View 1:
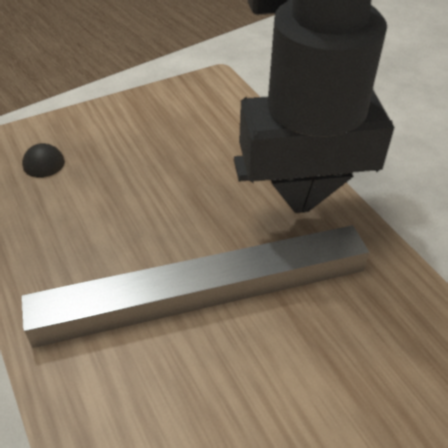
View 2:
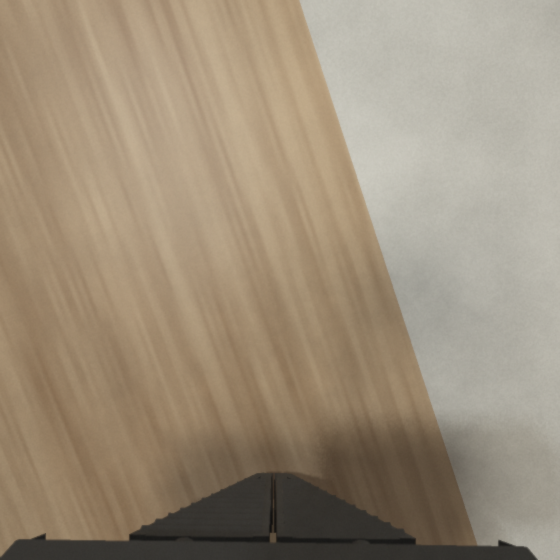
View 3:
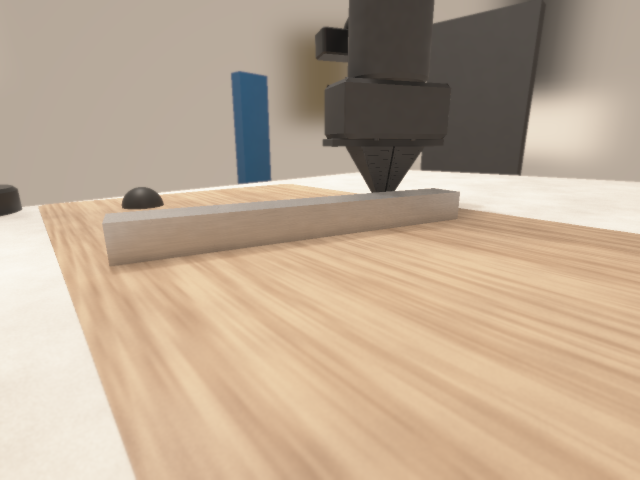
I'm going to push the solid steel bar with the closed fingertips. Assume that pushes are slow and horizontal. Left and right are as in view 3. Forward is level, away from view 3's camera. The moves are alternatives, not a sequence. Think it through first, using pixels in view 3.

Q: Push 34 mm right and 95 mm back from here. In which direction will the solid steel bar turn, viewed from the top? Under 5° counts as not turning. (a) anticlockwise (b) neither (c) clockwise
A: Center of mass: (314, 216)
Path: (382, 199) to (462, 222)
Looking along the push, its line passes 83 mm left of the center of mass.
Pushing on the left turns it clockwise.
Answer: c

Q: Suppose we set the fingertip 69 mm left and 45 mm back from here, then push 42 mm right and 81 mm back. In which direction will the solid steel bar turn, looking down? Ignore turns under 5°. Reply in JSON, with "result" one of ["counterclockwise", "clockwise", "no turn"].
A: Center of mass: (314, 216)
Path: (301, 208) to (373, 235)
Looking along the push, its line passes 9 mm left of the center of mass.
Pushing on the left turns it clockwise.
Answer: {"result": "clockwise"}

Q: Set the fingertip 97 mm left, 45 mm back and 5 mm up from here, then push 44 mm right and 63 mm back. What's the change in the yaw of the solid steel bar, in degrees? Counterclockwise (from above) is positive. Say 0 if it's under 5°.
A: Center of mass: (314, 216)
Path: (263, 202) to (323, 219)
Looking along the push, its line passes 9 mm right of the center of mass.
Pushing on the right turns it counterclockwise.
Answer: 16

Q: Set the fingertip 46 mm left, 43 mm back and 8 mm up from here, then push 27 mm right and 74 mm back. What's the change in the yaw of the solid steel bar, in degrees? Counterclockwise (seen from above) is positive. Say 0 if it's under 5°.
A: Center of mass: (314, 216)
Path: (331, 198) to (384, 217)
Looking along the push, its line passes 26 mm left of the center of mass.
Pushing on the left turns it clockwise.
Answer: -31

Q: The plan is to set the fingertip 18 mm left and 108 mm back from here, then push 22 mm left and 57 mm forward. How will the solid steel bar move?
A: Center of mass: (314, 216)
Path: (383, 226) to (339, 209)
Looking along the push, its line passes 29 mm right of the center of mass.
Pushing on the right turns it counterclockwise.
Answer: It slides, and turns counterclockwise by about 20° (seen from above).
